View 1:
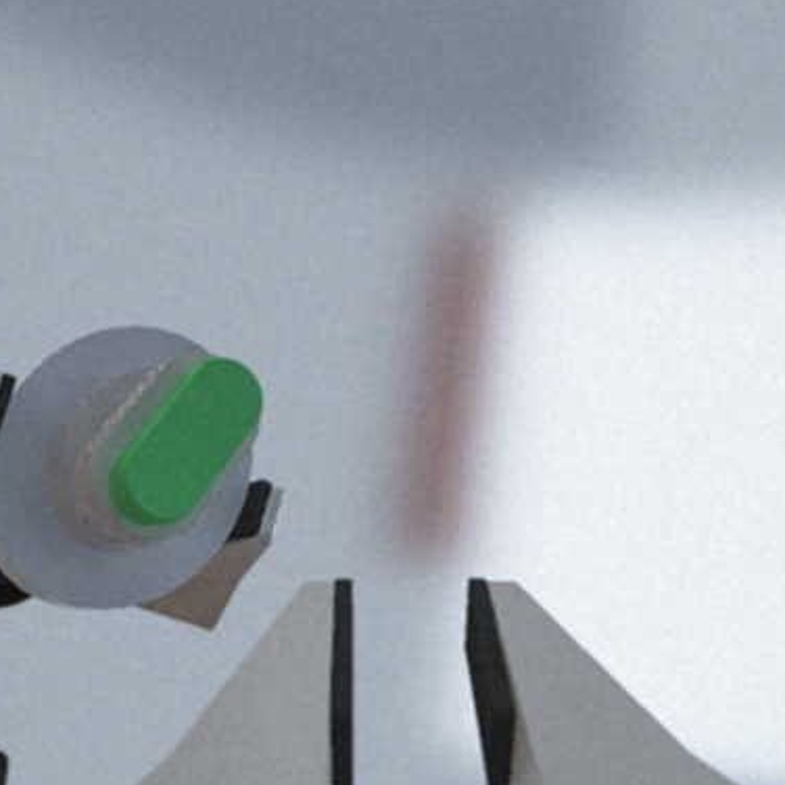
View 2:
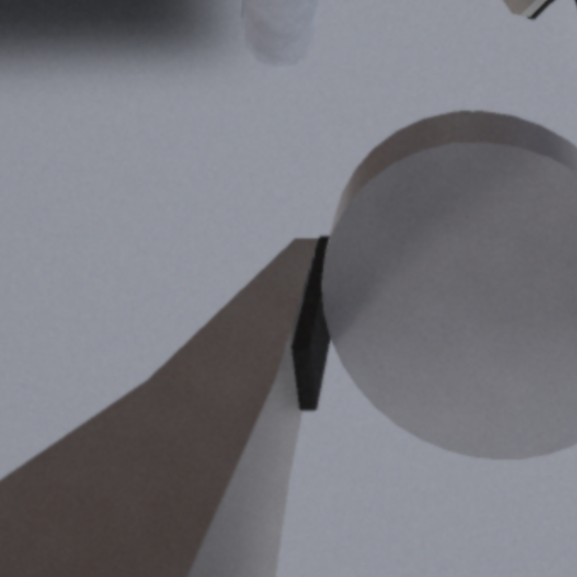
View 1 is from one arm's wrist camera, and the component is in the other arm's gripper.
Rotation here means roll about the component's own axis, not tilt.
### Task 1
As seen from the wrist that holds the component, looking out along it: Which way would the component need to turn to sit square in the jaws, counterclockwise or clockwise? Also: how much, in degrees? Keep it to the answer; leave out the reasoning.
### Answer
20° clockwise

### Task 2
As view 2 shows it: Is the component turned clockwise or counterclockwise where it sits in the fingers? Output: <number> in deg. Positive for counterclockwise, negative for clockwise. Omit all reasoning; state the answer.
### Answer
20
